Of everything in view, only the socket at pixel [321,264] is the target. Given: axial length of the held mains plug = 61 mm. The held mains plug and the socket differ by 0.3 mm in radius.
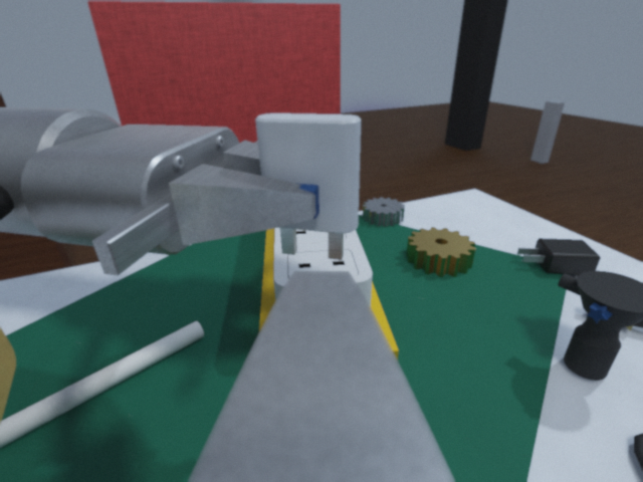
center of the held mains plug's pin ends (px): (312, 255)
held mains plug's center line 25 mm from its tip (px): (310, 205)
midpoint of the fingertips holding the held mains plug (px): (323, 192)
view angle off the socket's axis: 58°
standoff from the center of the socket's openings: 40.2 mm
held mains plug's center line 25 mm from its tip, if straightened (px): (310, 205)
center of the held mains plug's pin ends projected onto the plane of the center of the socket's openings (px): (315, 322)
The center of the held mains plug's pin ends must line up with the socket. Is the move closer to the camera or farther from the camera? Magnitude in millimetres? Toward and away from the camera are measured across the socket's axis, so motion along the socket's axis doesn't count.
56.3 mm farther
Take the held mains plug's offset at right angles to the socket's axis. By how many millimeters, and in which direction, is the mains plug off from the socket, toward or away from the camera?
56.3 mm toward the camera
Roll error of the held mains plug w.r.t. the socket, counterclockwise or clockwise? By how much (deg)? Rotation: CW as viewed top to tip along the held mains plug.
19° clockwise
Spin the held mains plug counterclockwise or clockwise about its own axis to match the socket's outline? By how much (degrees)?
19° counterclockwise
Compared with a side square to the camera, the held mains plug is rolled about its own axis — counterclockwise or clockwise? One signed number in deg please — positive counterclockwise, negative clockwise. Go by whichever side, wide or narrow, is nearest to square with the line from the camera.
-16
